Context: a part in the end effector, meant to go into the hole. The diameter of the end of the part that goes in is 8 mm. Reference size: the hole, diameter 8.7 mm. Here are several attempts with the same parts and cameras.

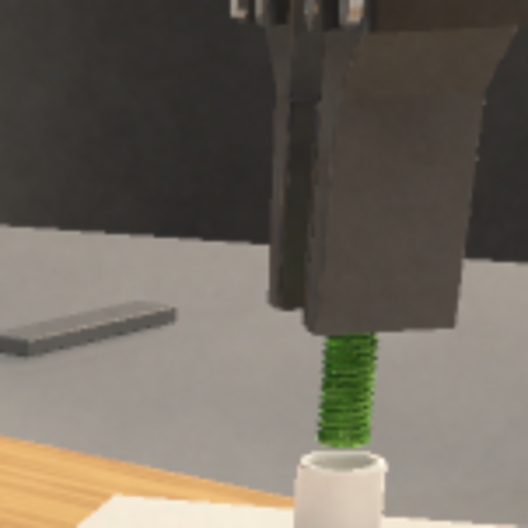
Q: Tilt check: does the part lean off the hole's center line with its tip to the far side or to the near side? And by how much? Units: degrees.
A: 0 degrees
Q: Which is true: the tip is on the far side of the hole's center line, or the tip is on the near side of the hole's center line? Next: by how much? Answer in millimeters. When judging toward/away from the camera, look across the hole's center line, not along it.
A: 0 mm
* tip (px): (343, 441)
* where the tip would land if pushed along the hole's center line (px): (341, 460)
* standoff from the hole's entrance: 3 mm

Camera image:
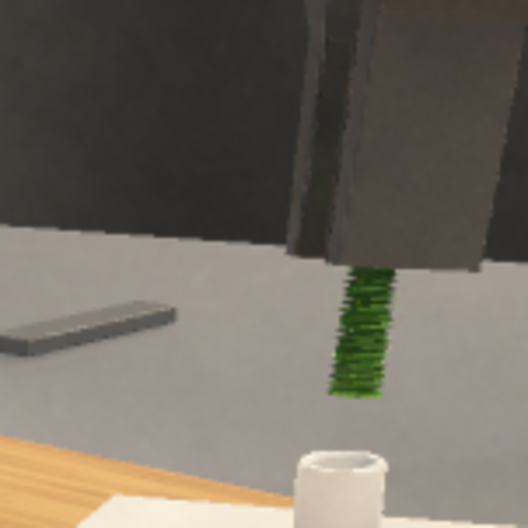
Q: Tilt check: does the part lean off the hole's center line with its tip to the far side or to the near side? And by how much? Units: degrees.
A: 6 degrees to the near side
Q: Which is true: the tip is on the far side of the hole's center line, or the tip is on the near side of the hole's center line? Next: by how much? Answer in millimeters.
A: 4 mm to the near side
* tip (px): (354, 395)
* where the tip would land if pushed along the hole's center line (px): (348, 468)
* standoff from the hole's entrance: 11 mm

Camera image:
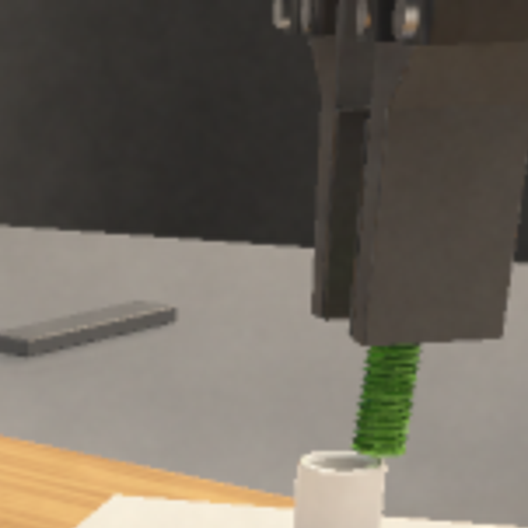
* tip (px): (377, 450)
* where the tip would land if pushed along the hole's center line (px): (377, 460)
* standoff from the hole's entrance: 1 mm

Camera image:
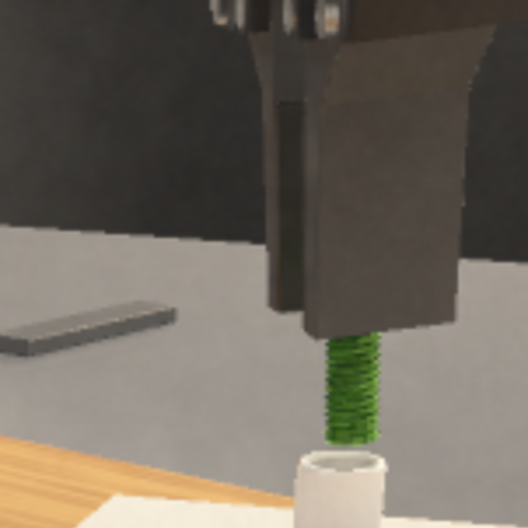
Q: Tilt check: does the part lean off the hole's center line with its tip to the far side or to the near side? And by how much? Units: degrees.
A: 1 degree to the far side
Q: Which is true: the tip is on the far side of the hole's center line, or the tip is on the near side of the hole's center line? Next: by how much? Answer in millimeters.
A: 1 mm to the far side
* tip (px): (351, 439)
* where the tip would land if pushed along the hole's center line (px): (350, 458)
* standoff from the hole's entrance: 3 mm

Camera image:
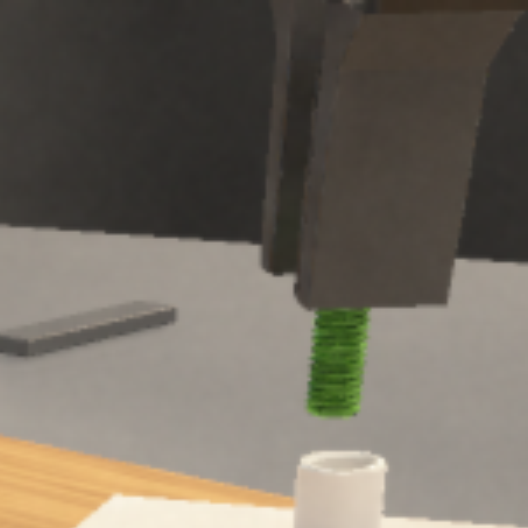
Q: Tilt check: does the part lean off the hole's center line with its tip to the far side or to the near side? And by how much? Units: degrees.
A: 4 degrees to the far side
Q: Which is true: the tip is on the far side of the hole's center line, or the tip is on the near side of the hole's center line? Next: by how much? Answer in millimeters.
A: 1 mm to the near side
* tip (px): (332, 410)
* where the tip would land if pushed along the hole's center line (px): (328, 461)
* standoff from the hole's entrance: 8 mm

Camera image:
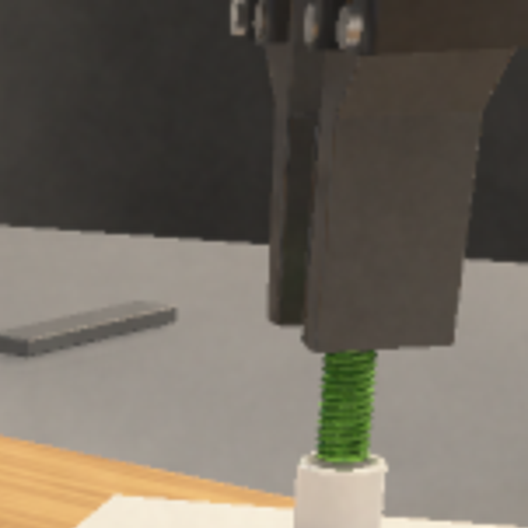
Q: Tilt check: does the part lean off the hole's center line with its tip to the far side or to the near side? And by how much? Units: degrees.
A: 0 degrees
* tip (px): (342, 456)
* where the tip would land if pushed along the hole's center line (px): (341, 460)
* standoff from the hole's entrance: 1 mm

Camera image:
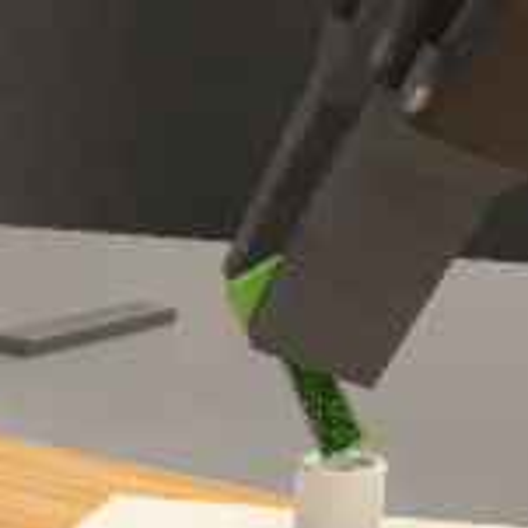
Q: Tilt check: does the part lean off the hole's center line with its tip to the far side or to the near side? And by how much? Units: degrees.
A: 10 degrees to the near side
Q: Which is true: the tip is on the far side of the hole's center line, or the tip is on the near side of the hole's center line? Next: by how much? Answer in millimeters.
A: 2 mm to the near side
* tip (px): (345, 450)
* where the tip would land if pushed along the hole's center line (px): (344, 463)
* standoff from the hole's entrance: 2 mm

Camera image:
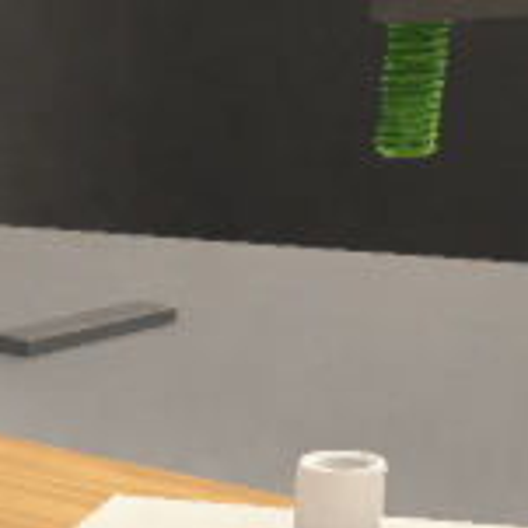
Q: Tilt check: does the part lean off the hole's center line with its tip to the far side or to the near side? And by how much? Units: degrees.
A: 7 degrees to the far side
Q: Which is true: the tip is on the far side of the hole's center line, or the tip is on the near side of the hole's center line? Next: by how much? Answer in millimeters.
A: 2 mm to the near side
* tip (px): (405, 150)
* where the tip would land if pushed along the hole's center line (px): (377, 464)
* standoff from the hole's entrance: 43 mm
